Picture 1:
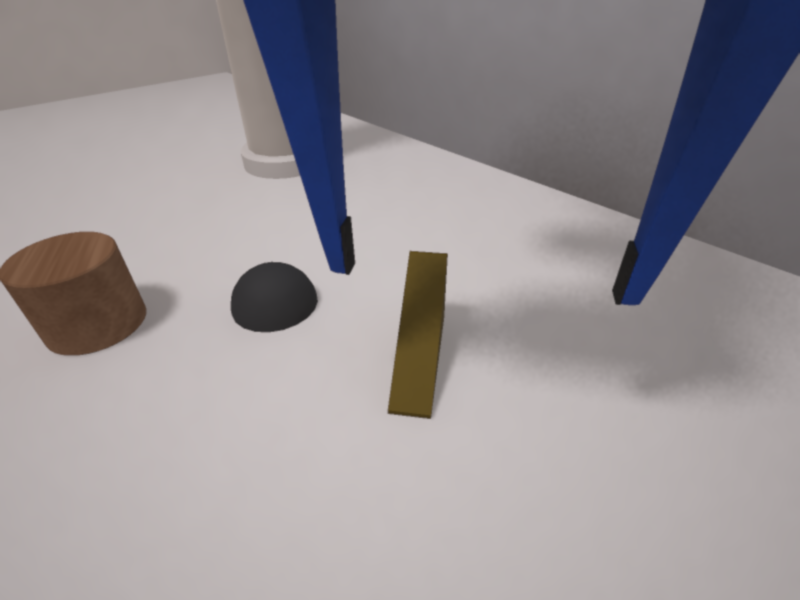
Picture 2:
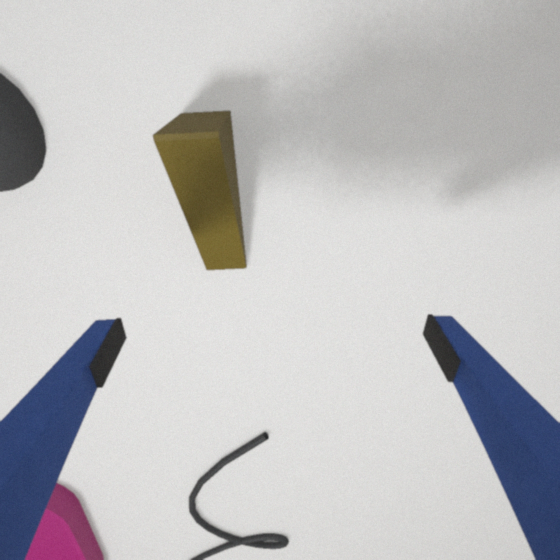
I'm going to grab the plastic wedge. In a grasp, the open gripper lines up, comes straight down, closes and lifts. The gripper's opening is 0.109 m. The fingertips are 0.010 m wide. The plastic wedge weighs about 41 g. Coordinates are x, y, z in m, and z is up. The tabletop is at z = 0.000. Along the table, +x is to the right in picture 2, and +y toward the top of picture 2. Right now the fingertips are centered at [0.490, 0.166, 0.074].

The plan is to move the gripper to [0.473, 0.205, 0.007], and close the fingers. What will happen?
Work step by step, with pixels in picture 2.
Open fingertips: [115, 166] and [354, 166]
Their height above the table: 0.007 m
Way in: clear.
The fingers overlap it by 0.032 m from their tips.
Width at the pads: 0.022 m
Once gripped, the pads press on it head-on.
Weight: about 41 g
Center of mass: [209, 185], 0.006 m horizontally from the middle of where it's gripped
The pads can hold that.
Answer: It's held firmly, and lifts cleanly.

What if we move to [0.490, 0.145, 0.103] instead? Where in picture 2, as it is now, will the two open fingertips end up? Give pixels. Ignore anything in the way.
[108, 435] and [443, 429]

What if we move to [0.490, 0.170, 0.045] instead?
[144, 275] and [403, 272]
